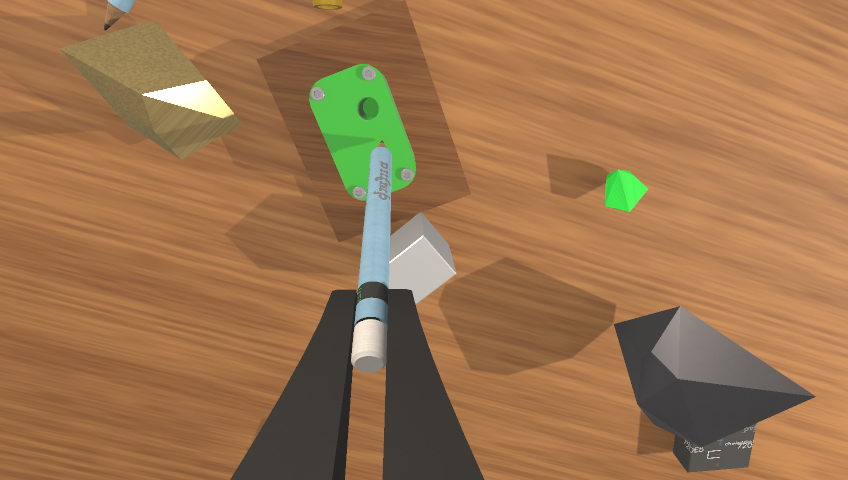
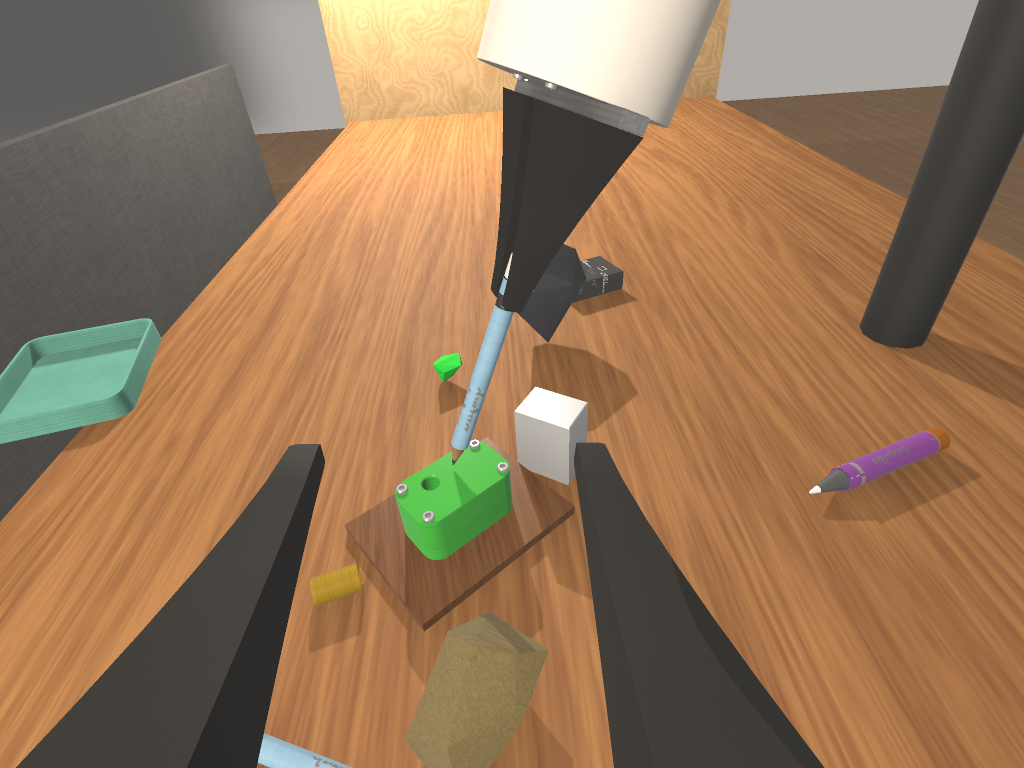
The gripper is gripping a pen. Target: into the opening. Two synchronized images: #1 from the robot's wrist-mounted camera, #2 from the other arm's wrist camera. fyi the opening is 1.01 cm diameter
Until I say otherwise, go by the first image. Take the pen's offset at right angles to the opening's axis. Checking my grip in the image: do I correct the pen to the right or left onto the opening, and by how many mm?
Left, 6.4 mm
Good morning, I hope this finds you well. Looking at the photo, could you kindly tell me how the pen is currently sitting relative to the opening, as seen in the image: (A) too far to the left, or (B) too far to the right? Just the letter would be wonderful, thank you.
B
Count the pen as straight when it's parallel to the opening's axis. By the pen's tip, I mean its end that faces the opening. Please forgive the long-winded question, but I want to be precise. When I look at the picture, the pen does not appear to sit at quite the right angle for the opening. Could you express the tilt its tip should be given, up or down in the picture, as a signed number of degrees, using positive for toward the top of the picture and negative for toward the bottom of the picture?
-23°
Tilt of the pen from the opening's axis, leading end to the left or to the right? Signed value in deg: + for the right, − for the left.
-1
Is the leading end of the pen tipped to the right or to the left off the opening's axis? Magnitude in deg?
Left, 1°
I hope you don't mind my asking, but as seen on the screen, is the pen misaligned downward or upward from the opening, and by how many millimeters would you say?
Downward, 14.6 mm
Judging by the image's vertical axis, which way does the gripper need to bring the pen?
Up
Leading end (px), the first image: [382, 141]
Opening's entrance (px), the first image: [367, 109]
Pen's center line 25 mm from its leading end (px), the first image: [380, 169]
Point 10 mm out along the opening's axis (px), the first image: [365, 109]
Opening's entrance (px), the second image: [430, 482]
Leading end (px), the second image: [453, 464]
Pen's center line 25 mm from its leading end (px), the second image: [464, 428]
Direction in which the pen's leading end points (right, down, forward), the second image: [-0.30, 0.84, 0.45]
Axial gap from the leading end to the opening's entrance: 2.1 mm
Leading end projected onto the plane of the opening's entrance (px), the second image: [453, 466]
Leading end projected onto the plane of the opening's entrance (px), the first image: [382, 140]
